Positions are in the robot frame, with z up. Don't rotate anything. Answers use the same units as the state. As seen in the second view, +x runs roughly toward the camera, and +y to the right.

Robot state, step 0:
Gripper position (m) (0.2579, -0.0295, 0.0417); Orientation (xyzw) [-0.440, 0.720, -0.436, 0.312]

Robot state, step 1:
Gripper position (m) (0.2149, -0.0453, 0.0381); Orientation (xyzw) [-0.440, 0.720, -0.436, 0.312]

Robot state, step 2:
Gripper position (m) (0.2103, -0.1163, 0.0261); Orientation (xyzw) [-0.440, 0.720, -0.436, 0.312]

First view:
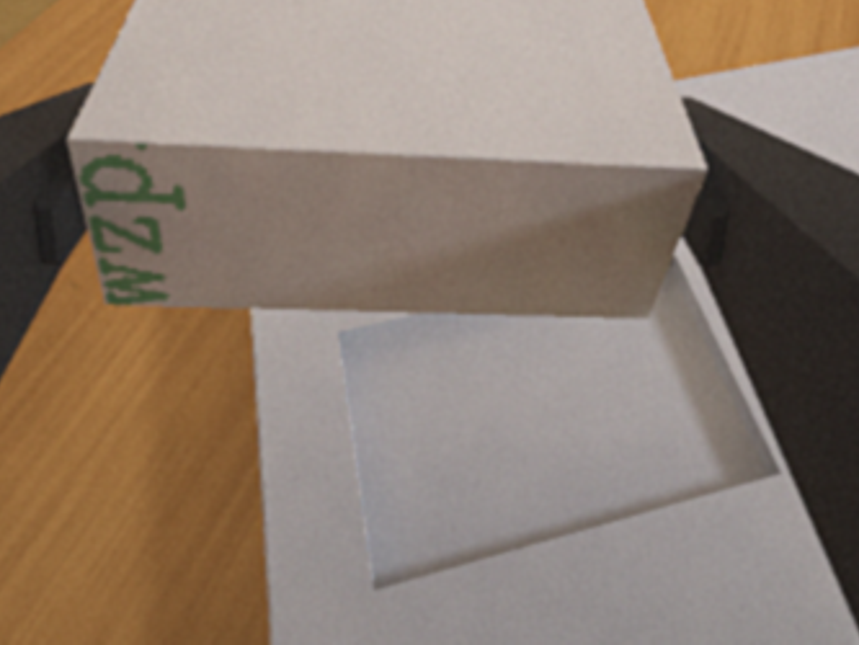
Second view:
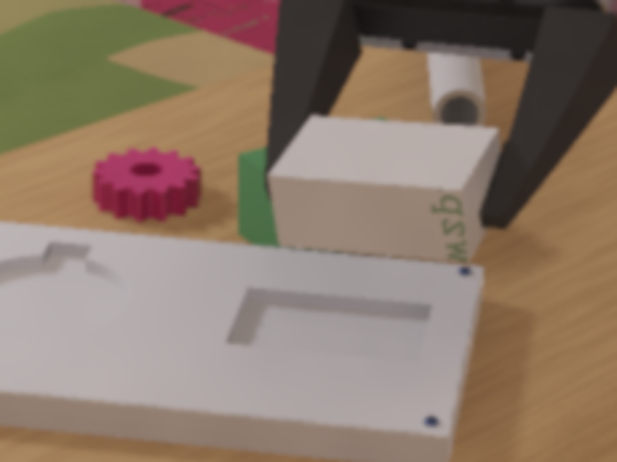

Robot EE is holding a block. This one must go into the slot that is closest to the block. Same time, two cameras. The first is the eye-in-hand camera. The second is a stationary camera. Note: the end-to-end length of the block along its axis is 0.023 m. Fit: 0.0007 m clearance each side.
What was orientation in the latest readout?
[-0.440, 0.720, -0.436, 0.312]
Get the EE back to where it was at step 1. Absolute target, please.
(0.2149, -0.0453, 0.0381)
